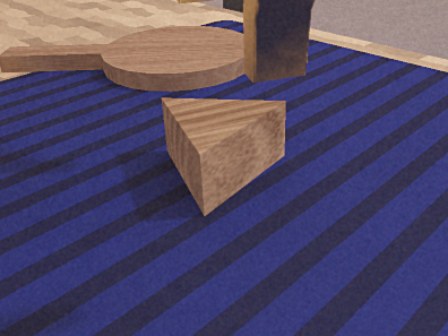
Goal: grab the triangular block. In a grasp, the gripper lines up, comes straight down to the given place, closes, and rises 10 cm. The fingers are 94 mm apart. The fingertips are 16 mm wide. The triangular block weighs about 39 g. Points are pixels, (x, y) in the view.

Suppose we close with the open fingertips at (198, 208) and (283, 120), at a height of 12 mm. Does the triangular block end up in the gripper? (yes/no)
yes
